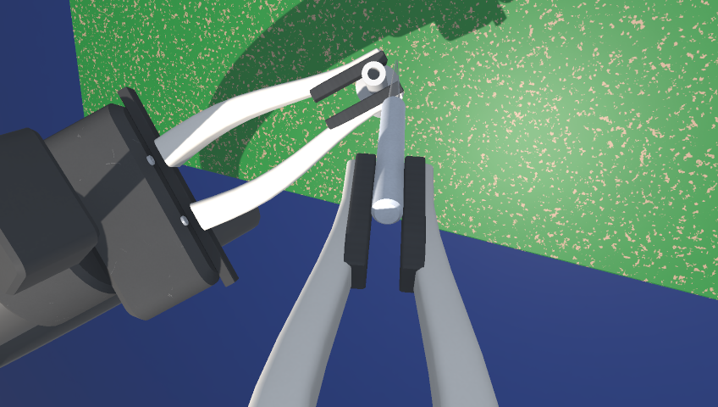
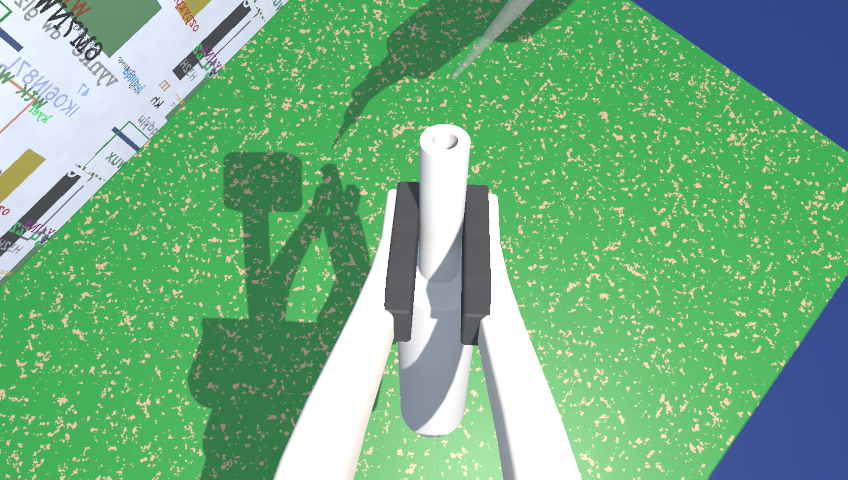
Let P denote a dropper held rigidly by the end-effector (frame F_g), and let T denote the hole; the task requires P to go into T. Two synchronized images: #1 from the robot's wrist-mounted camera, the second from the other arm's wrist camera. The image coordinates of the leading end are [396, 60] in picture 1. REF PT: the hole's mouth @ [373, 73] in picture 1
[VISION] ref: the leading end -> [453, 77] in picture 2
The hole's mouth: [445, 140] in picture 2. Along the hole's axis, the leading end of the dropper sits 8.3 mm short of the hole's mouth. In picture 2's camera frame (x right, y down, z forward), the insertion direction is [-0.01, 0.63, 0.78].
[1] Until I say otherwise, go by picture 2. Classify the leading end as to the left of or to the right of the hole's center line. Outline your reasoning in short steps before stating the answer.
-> Leading end at [453, 77], hole at [445, 140]
Gap along the axis ≈ 8.3 mm
Pushed straight in, it lands at [451, 107]
Its miss has a component of 5.1 px right
Scale that way ≈ 4.48 px/mm
Offset = 5.1 / 4.48 = 1.1 mm
So: Right
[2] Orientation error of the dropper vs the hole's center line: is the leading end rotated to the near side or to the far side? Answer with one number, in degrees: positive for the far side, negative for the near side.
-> 16
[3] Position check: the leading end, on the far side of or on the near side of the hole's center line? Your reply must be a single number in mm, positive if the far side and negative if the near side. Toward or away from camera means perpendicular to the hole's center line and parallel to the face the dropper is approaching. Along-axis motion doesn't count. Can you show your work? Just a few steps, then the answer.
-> Leading end at [453, 77], hole at [445, 140]
Gap along the axis ≈ 8.3 mm
Pushed straight in, it lands at [451, 107]
Its miss has a component of 33.2 px to the far side
Scale that way ≈ 2.95 px/mm
Offset = 33.2 / 2.95 = 11.3 mm
So: 11.3
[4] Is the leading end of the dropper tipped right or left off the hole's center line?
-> Left
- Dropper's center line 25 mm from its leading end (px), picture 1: [395, 83]
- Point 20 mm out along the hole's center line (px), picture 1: [371, 66]
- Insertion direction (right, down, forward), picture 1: [0.07, -0.10, 0.99]
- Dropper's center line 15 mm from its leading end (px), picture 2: [489, 36]
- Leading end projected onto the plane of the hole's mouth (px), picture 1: [396, 63]
